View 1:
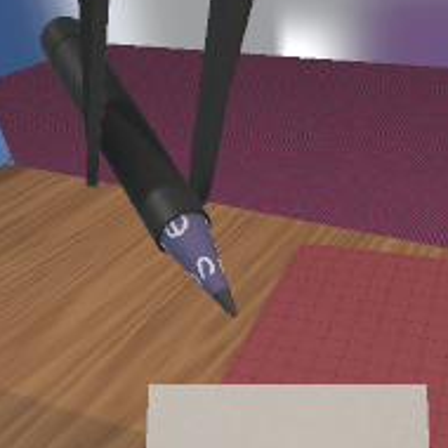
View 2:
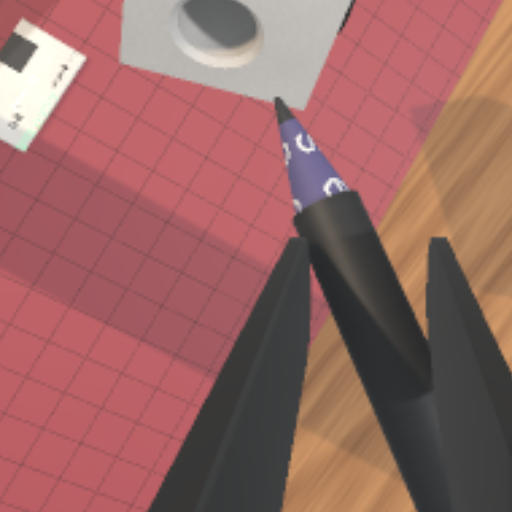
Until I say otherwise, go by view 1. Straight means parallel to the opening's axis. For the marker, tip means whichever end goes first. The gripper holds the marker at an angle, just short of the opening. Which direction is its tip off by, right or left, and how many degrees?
Right, 30 degrees
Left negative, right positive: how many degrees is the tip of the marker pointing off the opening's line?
30°
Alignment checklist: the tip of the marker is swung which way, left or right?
right
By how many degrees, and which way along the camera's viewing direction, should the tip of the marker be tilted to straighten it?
12° away from the camera
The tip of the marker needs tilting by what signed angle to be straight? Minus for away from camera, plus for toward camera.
-12°
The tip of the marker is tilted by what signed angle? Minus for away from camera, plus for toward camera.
+12°
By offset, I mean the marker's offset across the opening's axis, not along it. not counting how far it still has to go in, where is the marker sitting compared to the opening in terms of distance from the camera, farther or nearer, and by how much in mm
nearer, 3.6 mm
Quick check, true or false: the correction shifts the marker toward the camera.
False
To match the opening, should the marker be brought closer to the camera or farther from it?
Farther
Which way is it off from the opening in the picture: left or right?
Left
